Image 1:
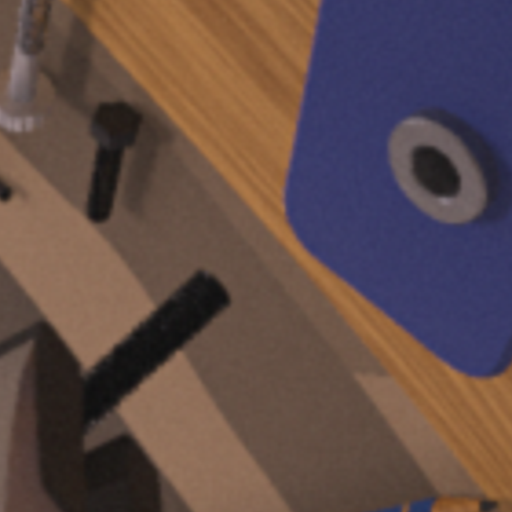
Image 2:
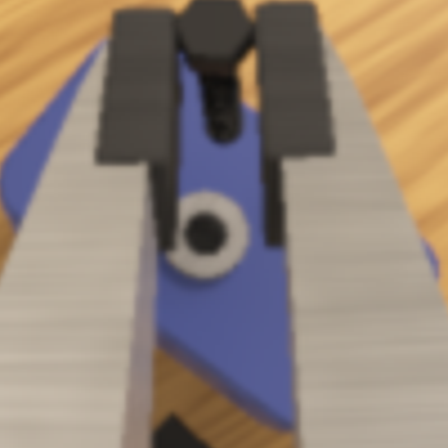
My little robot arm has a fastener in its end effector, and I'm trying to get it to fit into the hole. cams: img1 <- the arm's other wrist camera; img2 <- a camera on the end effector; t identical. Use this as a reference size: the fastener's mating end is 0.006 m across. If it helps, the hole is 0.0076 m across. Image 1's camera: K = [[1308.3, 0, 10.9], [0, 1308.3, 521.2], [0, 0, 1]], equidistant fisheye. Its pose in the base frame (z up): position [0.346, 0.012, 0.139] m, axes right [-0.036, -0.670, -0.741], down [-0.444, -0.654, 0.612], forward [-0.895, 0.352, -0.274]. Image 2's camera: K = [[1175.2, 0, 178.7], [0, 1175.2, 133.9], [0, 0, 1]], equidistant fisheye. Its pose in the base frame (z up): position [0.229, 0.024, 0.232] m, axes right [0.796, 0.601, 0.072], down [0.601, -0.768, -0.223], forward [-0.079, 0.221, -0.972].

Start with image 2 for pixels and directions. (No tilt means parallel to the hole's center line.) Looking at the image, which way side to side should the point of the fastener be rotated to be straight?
Left
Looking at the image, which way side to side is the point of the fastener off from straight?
Right
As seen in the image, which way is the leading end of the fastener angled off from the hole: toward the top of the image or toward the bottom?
bottom
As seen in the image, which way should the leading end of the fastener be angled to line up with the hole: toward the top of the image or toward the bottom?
top
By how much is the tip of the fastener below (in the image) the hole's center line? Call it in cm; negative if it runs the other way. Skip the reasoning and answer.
-1.19
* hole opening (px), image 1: [434, 173]
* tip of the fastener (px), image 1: [215, 286]
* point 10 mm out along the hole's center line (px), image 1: [385, 213]
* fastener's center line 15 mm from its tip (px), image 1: [125, 368]
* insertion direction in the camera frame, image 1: [0.74, -0.61, 0.27]
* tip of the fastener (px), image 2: [224, 127]
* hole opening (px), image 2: [205, 234]
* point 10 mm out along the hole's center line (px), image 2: [211, 225]
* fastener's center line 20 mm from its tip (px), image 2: [218, 73]
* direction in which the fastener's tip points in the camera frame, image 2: [0.07, 0.36, 0.93]
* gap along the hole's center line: 2.91 cm
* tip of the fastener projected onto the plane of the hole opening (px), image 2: [206, 166]
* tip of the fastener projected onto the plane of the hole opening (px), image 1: [365, 167]
